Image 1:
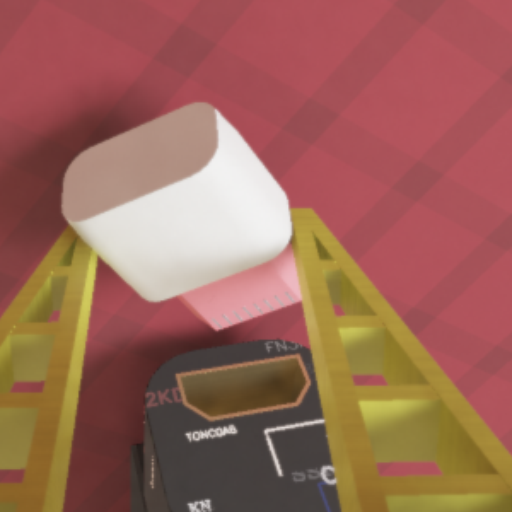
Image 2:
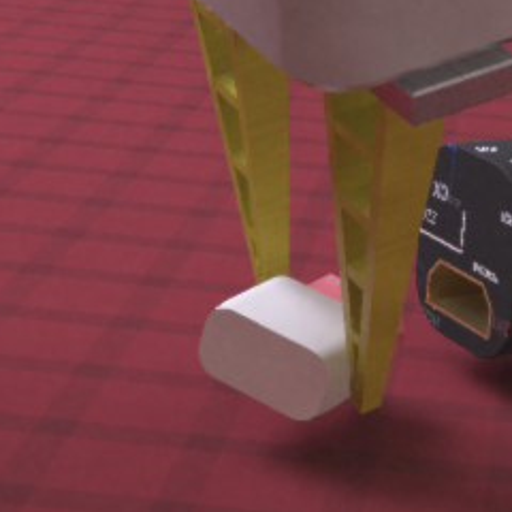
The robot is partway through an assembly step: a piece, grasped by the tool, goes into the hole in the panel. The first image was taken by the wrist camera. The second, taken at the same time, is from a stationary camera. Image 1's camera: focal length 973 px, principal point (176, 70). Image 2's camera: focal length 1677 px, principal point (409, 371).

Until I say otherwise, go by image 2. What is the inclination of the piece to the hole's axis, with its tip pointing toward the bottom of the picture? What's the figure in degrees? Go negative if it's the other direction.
-11
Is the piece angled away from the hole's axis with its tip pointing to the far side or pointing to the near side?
Far side
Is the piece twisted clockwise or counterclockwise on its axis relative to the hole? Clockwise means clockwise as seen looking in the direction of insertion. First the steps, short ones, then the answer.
Across its tip, its midline runs from (310, 286) to (405, 333)
Matched to the hole, that would run from (308, 297) to (407, 322)
So it's rolled about 13° clockwise
Final answer: Clockwise
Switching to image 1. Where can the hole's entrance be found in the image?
(246, 388)
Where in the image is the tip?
(256, 292)
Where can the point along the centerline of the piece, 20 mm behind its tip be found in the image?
(201, 232)
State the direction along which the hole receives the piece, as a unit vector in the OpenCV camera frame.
[-0.03, 0.83, 0.55]
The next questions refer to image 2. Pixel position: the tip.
(357, 310)
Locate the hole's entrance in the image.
(458, 296)
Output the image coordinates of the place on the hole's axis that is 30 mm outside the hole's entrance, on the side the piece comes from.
(340, 312)
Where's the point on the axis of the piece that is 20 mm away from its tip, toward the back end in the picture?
(312, 335)
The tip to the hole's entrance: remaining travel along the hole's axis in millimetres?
25.8 mm
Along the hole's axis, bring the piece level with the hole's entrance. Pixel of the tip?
(458, 296)
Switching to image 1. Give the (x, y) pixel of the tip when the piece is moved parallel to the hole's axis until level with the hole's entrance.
(246, 387)
